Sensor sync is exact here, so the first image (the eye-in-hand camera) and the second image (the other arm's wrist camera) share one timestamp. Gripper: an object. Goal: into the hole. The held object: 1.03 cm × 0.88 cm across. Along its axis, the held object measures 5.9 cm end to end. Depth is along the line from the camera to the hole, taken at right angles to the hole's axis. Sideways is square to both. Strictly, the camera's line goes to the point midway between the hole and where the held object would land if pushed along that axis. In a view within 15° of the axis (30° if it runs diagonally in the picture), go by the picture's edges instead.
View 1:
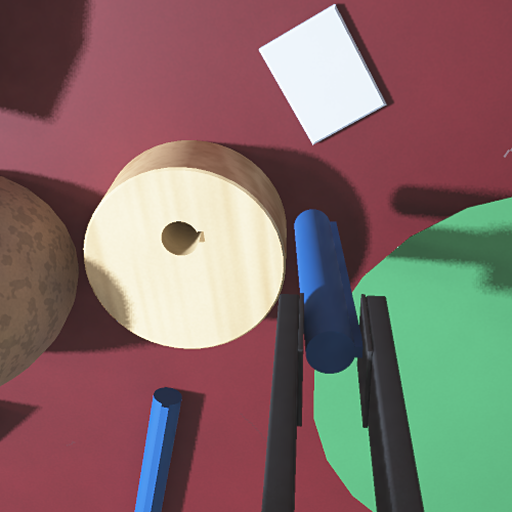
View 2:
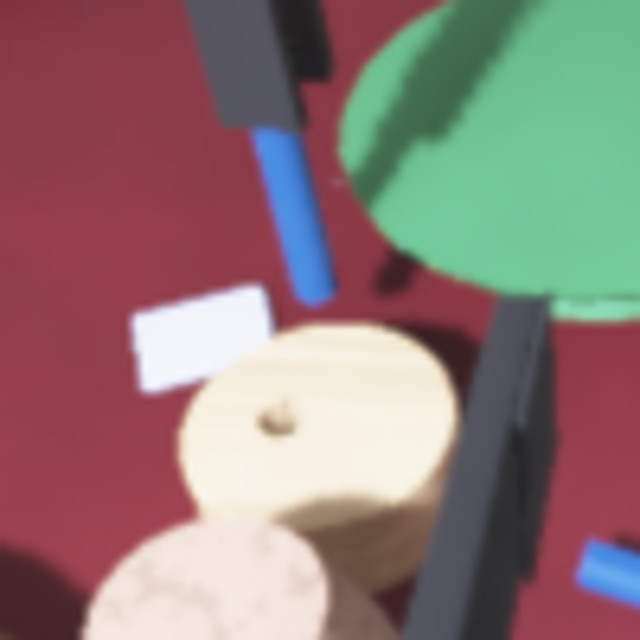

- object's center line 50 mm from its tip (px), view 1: (327, 328)
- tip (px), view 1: (312, 226)
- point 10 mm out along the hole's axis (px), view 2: (271, 384)
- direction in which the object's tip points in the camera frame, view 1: [-0.03, -0.44, 0.90]
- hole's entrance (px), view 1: (180, 238)
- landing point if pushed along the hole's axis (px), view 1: (312, 223)

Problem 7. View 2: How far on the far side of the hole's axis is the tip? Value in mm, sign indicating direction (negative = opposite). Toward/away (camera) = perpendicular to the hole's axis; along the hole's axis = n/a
30.6

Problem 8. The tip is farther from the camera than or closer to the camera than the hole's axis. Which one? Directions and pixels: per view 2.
farther

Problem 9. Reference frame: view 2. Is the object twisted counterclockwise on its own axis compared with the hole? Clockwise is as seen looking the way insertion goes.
no

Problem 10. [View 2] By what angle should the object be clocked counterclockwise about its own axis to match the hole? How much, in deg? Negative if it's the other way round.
6
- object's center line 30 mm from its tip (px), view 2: (288, 174)
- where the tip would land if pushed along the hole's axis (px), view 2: (319, 294)
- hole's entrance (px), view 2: (281, 419)
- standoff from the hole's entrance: 1.9 mm
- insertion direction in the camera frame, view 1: [0.00, -0.45, 0.89]

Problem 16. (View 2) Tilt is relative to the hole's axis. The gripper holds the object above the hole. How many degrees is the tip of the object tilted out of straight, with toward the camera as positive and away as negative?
+2°

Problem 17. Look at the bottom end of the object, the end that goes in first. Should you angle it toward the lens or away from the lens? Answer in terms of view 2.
away
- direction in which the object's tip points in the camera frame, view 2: [0.03, 0.74, 0.67]
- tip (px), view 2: (317, 288)

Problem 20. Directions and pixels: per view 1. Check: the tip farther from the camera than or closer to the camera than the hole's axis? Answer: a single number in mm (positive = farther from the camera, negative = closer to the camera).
-9.6
